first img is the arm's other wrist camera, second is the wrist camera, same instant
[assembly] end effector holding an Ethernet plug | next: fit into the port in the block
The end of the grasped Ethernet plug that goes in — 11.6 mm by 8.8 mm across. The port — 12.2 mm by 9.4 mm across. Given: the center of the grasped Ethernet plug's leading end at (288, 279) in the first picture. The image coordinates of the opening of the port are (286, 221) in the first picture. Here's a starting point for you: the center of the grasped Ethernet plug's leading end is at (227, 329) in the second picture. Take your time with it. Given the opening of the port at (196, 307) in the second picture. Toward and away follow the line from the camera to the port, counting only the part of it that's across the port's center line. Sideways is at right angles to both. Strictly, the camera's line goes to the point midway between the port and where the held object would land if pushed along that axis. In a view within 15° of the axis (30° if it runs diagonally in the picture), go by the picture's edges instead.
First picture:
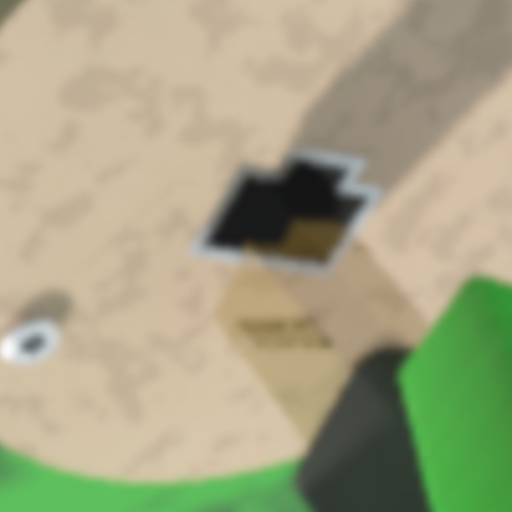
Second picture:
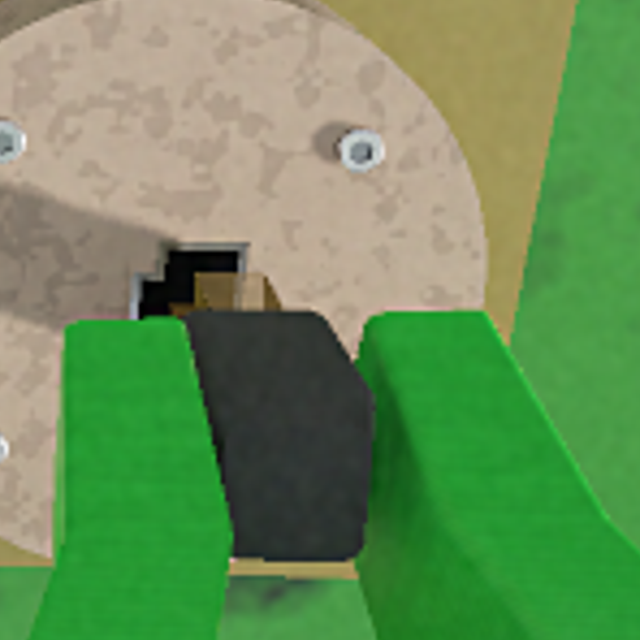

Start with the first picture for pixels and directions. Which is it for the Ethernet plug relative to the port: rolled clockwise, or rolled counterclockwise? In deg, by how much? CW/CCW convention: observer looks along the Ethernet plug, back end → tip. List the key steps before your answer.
Across its tip, its midline runs from (264, 325) to (313, 233)
Matched to the port, that would run from (262, 325) to (316, 233)
So it's rolled about 3° counterclockwise
Answer: counterclockwise, 3°
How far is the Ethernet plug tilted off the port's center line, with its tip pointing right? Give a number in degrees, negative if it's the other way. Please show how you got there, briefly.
Tip at (288, 279)
10 mm back along its center line: (358, 367)
If it were straight, that would be at (346, 372)
The difference has a component of 12.5 px right
At about 13.97 px/mm, that's 12.5 / 13.97 = 0.9 mm
Its back end leans asin(0.9 / 10) = 5° that way, so its tip points left
Answer: -5
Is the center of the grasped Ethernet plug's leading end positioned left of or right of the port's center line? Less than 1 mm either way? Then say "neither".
left
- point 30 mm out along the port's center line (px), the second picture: (252, 444)
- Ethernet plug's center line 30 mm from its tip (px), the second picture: (275, 447)
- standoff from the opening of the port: 4.1 mm
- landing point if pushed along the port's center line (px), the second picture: (220, 312)
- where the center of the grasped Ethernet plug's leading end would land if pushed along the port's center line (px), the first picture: (266, 243)
